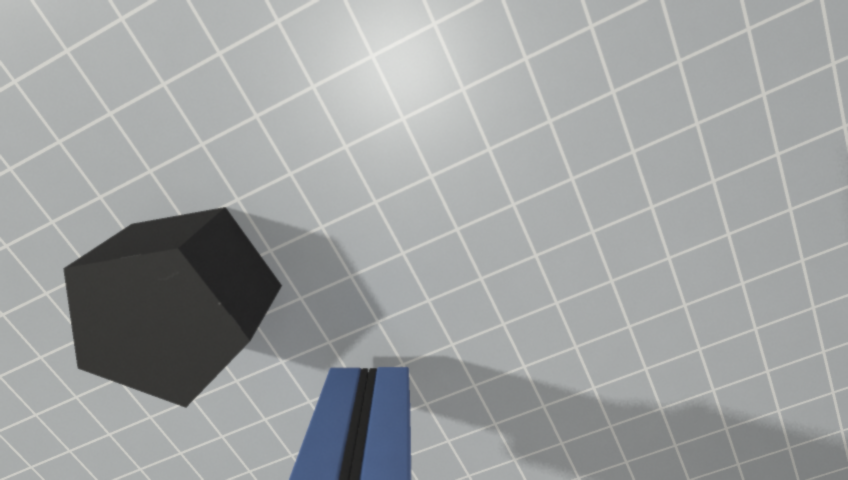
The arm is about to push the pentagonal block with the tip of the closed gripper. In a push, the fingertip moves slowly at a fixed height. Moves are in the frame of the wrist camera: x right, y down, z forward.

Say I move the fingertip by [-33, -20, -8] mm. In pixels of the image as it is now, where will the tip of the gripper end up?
[229, 315]

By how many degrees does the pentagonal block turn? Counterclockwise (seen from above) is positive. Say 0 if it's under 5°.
0

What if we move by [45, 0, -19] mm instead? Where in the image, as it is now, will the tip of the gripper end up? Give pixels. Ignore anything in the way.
[569, 414]

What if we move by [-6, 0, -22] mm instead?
[333, 418]
